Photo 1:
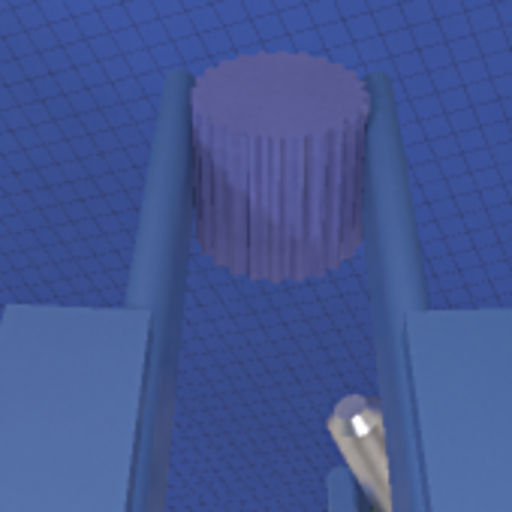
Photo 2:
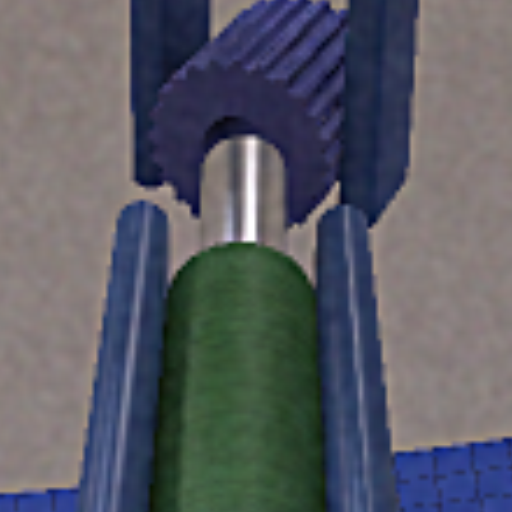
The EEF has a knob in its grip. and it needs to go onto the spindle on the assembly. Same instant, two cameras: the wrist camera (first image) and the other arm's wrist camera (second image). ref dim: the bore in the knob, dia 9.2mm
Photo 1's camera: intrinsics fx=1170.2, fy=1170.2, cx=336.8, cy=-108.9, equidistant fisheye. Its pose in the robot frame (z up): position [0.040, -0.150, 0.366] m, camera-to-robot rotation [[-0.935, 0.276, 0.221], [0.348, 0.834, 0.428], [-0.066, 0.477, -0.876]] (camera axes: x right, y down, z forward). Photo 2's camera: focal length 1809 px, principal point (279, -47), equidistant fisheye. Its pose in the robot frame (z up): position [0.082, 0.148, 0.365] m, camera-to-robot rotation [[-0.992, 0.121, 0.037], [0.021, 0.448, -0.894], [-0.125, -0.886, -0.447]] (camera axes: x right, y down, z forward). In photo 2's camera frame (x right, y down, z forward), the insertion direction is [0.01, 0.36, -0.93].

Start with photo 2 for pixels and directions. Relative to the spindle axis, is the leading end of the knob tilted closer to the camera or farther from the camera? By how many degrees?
0.0 deg
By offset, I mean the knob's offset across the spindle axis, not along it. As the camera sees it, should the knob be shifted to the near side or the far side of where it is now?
the near side
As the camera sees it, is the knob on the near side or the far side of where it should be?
the far side
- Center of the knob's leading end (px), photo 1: (279, 231)
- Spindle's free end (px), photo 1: (350, 407)
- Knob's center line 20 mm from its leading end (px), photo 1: (279, 115)
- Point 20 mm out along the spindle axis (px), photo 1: (303, 316)
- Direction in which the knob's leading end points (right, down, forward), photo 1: [-0.03, 0.94, 0.34]
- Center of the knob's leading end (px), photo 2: (237, 150)
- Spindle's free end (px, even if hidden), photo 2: (243, 165)
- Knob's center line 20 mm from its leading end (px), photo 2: (294, 88)
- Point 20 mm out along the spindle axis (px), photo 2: (245, 86)
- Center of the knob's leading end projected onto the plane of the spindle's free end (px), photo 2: (234, 262)
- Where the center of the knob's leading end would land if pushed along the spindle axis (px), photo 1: (341, 355)
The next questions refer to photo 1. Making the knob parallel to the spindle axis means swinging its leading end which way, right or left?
Right
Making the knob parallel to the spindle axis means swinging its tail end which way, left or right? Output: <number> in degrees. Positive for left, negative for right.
20.6
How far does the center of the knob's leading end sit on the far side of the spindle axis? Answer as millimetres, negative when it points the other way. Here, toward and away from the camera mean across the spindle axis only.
11.9
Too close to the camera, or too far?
Too far.
